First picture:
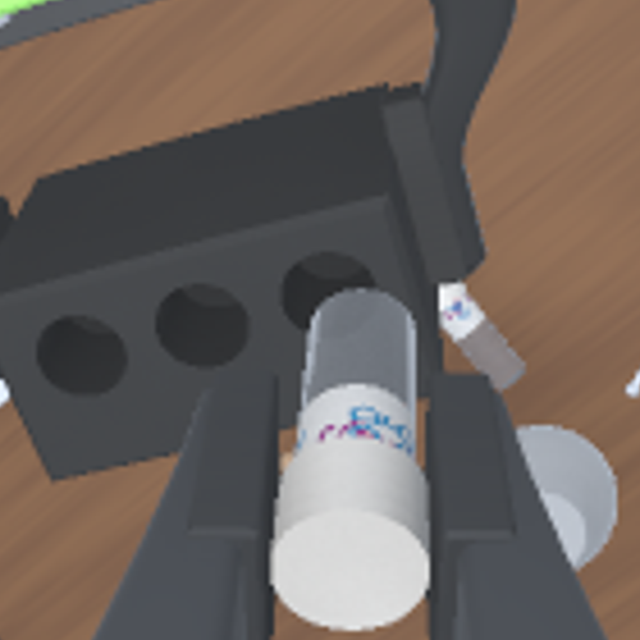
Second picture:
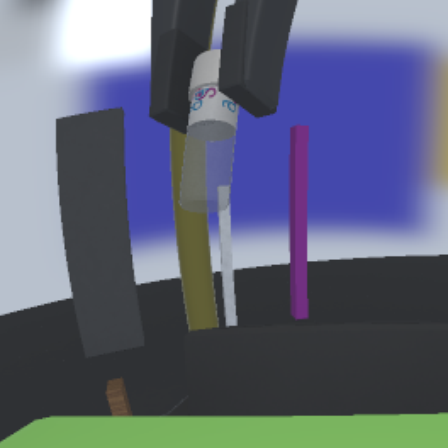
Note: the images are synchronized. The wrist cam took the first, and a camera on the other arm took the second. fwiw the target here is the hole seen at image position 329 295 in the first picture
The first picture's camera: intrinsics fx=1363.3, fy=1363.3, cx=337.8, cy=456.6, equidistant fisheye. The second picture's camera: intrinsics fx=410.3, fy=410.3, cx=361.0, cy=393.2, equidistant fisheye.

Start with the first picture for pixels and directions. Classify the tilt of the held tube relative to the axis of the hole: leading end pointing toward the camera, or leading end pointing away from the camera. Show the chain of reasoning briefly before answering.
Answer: If it were straight, the held tube would be seen about 29° from end-on
It's seen about 31° from end-on
Its back end leans 31 - 29 = 2° away from the camera, so its leading end points toward the camera
=> Toward

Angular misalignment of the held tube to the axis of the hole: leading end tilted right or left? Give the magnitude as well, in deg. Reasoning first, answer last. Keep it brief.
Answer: Leading end at [362, 330]
30 mm back along its center line: [354, 485]
If it were straight, that would be at [359, 476]
The difference has a component of 4.5 px left
At about 9.96 px/mm, that's 4.5 / 9.96 = 0.5 mm
Its back end leans asin(0.5 / 30) = 1° that way, so its leading end points right
=> Right, 1 degree

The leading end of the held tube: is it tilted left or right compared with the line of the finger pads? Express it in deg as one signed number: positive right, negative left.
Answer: 2

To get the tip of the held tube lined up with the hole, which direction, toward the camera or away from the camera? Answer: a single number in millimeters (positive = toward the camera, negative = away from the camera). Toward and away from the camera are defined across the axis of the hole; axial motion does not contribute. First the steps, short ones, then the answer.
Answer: The first picture: leading end at [362, 330], hole at [329, 295]
The second picture: leading end at [204, 206], hole at [245, 326]
Let g be the gap along the axis, d the offset away from the first picture's camera, and s the offset to the right in the first picture
s ≈ 4.5 mm
In the first picture it looks 3.8 mm out along the axis: 0.46 g + 0.89 d - 0.02 s = 3.8
In the second picture it looks 30.0 mm out along the axis: 1.0 g + 0.02 d + 0.01 s = 30.0
Solving: g = 30.2 mm, d = -11.2 mm
=> -11.2
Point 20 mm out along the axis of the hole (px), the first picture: [324, 367]
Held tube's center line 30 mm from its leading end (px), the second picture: [215, 102]
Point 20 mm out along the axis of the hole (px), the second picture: [244, 249]
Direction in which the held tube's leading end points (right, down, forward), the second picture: [-0.01, 0.99, 0.16]
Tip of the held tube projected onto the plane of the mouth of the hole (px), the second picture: [204, 329]
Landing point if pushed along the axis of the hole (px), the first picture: [365, 224]
